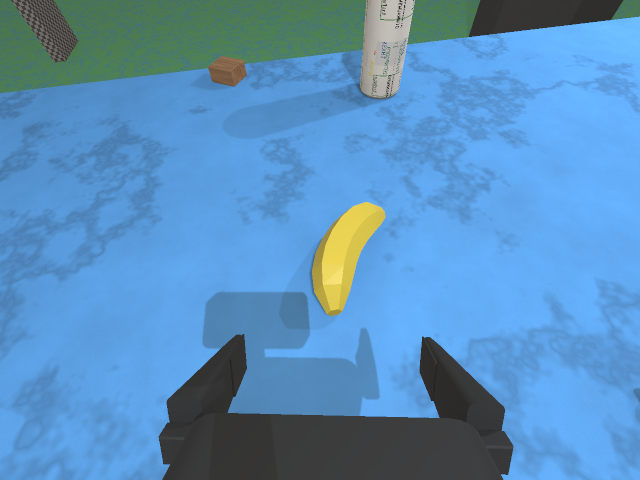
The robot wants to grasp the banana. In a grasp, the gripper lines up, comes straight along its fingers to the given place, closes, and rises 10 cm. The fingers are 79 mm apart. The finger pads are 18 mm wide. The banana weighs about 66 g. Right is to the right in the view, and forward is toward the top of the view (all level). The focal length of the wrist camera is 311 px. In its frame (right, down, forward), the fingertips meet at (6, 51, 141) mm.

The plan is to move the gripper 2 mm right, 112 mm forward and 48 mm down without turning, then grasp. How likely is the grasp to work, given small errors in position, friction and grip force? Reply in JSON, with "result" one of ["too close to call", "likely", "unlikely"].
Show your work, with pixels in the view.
Open fingertips: (281, 224) and (382, 224)
Their height above the table: 41 mm
Way in: clear.
Between the pads: nothing. They close 5 mm to the side of it.
Answer: {"result": "unlikely"}

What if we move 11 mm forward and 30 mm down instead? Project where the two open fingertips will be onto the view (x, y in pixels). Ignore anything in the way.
(260, 346) and (403, 348)

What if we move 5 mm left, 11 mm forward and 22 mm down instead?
(248, 343) and (397, 345)

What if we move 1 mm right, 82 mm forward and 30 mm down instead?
(274, 241) and (389, 241)

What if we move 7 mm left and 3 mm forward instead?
(232, 345) and (404, 347)

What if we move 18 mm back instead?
(239, 395) and (428, 399)

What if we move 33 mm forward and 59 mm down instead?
(272, 325) and (390, 327)

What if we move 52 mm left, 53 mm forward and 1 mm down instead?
(167, 256) and (308, 256)
